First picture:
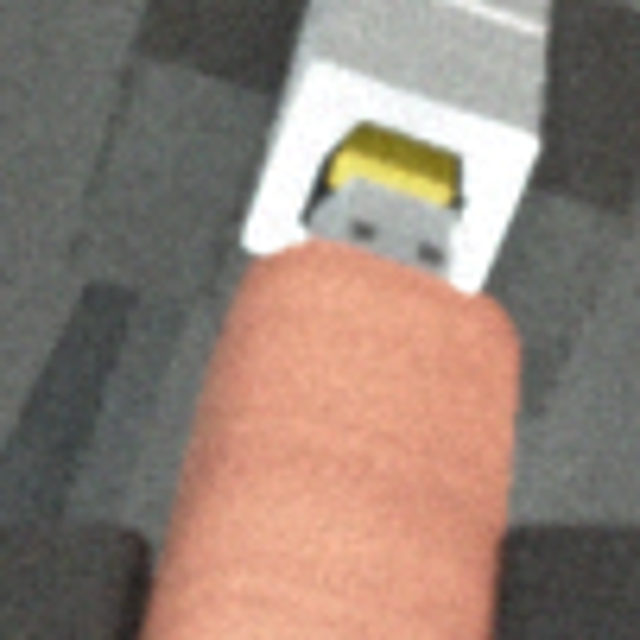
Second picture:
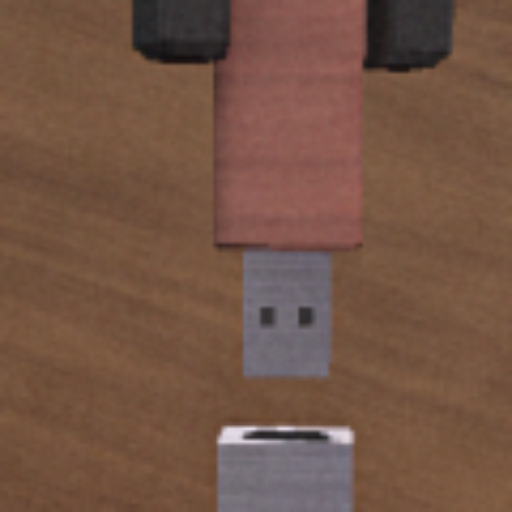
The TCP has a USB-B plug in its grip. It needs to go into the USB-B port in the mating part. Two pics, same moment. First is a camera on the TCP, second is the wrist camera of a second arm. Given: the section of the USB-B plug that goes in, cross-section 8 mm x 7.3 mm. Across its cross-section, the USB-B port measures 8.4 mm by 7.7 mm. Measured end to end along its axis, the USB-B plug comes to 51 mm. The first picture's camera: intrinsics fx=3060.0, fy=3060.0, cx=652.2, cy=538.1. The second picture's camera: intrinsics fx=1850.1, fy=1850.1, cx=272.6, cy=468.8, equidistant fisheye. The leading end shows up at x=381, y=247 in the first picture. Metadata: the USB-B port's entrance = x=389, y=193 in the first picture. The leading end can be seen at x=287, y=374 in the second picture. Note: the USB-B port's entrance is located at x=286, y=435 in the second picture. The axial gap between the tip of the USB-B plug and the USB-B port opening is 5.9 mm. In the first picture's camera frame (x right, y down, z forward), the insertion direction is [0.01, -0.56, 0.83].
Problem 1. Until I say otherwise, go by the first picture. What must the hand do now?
It's lined up and straight, so guide it straight in.
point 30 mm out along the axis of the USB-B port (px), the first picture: x=338, y=503
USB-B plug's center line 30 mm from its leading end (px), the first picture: x=326, y=578
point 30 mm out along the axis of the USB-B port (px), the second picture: x=288, y=121
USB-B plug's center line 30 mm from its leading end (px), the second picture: x=288, y=59
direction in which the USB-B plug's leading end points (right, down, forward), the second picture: [0.00, 0.99, 0.15]
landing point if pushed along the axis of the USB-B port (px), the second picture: x=286, y=435
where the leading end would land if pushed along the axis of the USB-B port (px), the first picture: x=390, y=194
